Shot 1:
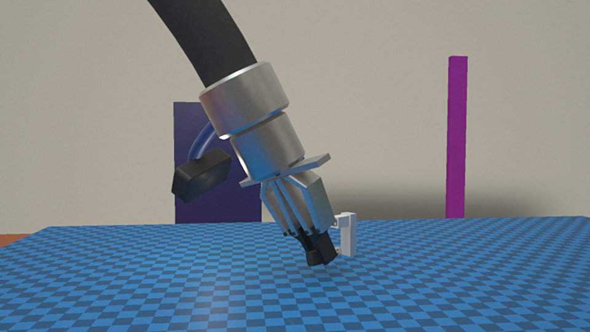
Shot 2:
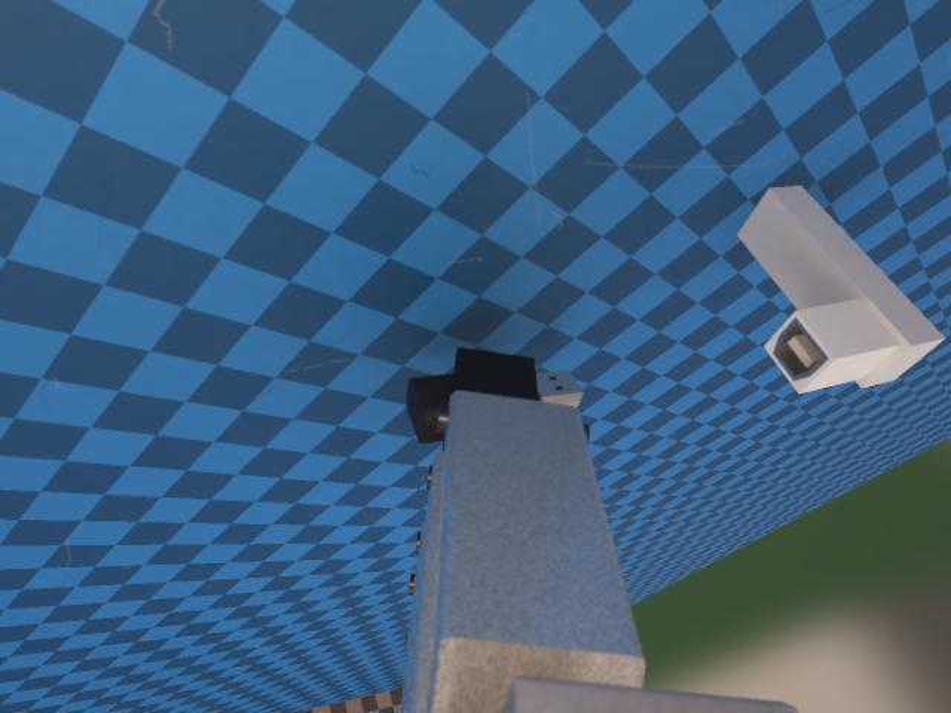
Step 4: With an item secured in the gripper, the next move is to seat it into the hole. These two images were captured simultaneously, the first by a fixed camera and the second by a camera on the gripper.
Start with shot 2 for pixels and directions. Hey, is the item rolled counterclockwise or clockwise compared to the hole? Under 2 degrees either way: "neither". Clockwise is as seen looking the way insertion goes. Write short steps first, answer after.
Across its leading end, its midline runs from [566, 381] to [580, 403]
Matched to the hole, that would run from [567, 378] to [579, 405]
So it's rolled about 13° counterclockwise
Final answer: counterclockwise
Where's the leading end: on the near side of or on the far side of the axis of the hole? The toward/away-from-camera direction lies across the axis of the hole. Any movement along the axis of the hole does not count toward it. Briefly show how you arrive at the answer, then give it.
Shot 2: leading end at [573, 392], hole at [797, 352]
Shot 1: leading end at [339, 250], hole at [334, 222]
Let g be the gap along the axis, d the offset away from shot 2's camera, and s the offset downward in shot 2
s ≈ -1.5 mm
In shot 2 it looks 49.4 mm out along the axis: 0.68 g + 0.74 d + 0.01 s = 49.4
In shot 1 it looks 0.1 mm out along the axis: 0.71 g - 0.52 d - 0.48 s = 0.1
Solving: g = 28.7 mm, d = 40.4 mm
Final answer: far side
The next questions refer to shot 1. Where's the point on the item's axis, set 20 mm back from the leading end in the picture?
[324, 254]
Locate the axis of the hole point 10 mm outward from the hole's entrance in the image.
[328, 223]
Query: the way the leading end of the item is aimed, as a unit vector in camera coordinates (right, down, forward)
[0.78, -0.10, 0.62]
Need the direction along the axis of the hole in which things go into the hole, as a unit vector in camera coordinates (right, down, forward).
[0.75, -0.04, 0.66]
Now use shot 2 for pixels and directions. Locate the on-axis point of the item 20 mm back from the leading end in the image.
[497, 400]
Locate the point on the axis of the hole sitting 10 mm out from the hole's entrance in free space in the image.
[759, 360]
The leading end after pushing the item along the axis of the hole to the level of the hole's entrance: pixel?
[669, 372]
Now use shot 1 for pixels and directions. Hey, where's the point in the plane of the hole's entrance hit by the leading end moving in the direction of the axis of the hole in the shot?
[358, 246]
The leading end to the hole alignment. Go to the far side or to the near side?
far side
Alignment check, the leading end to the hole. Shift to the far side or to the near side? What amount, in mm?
27.4 mm to the far side
